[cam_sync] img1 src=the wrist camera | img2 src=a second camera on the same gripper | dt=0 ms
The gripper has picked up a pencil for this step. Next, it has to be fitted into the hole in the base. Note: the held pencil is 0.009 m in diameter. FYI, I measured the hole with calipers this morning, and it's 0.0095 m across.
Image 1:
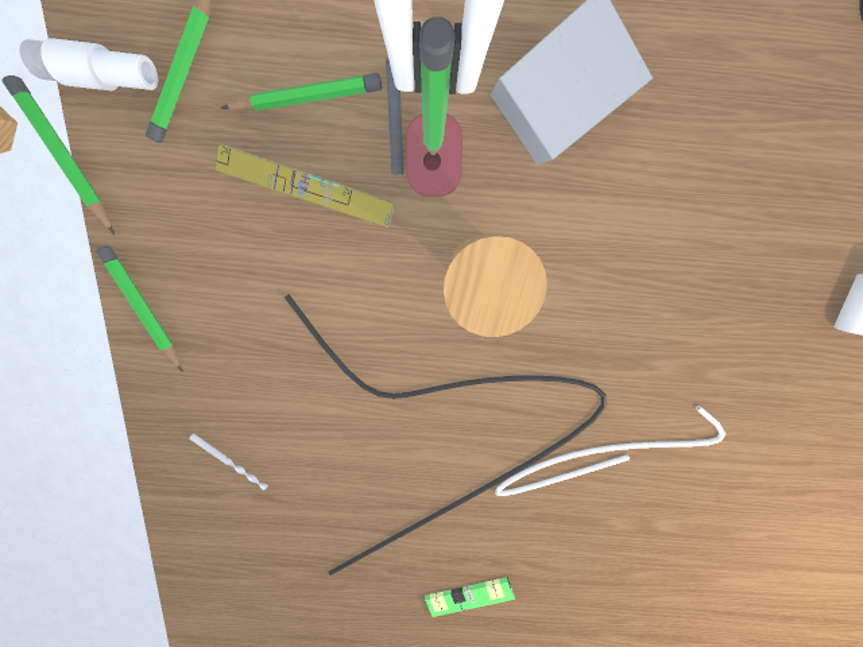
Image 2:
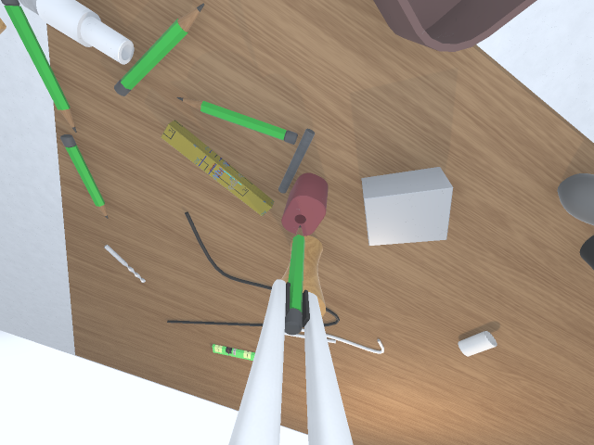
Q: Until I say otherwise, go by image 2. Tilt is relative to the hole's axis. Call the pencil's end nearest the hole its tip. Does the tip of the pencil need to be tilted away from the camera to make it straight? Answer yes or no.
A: no

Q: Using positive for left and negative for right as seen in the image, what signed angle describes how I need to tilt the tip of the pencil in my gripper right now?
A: -4°

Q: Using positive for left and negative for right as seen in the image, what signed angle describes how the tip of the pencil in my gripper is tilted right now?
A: 4°

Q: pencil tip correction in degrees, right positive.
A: 4

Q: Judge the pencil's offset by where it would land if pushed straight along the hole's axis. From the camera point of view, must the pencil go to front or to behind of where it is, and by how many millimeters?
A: To behind, 1.5 mm

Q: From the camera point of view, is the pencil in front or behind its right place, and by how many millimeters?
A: In front, 1.5 mm

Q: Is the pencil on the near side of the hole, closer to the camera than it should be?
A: Yes
